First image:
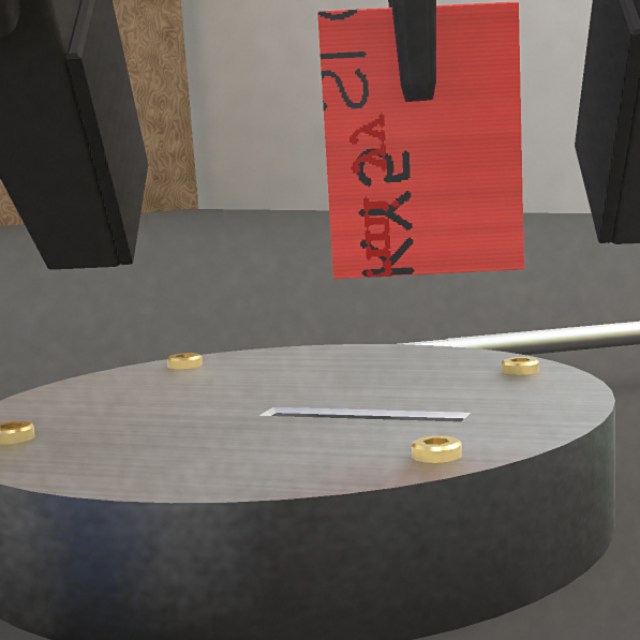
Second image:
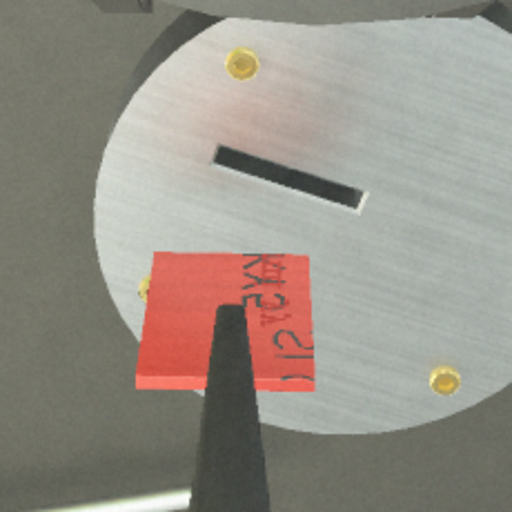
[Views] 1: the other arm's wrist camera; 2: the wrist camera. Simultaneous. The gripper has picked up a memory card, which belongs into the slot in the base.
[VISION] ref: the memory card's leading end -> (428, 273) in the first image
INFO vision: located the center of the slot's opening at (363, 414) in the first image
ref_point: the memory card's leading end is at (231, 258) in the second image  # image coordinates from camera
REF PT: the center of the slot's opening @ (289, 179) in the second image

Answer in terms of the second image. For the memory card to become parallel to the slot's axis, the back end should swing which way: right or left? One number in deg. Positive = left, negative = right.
0

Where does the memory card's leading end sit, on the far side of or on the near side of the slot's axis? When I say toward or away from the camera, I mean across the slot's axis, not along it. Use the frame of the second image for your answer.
Far side

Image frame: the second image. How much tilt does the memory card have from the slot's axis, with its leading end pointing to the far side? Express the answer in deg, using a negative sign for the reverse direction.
0

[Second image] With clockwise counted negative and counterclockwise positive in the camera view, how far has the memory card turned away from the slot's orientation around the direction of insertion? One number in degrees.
+19°

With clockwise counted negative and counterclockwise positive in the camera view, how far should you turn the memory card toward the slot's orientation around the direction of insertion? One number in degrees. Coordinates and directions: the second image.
-19°

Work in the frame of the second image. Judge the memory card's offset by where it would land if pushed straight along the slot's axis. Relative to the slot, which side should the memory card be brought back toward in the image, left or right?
Right
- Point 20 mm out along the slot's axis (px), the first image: (354, 254)
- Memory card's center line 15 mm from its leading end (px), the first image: (423, 152)
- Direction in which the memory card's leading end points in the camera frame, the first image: [0.05, 0.97, 0.23]
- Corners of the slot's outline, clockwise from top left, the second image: (220, 147), (364, 194), (356, 211), (213, 164)
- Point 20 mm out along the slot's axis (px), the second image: (291, 242)
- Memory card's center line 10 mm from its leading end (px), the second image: (229, 293)
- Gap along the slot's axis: 16.6 mm
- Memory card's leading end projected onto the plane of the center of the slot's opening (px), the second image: (233, 205)
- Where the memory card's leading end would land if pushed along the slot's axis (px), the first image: (433, 401)
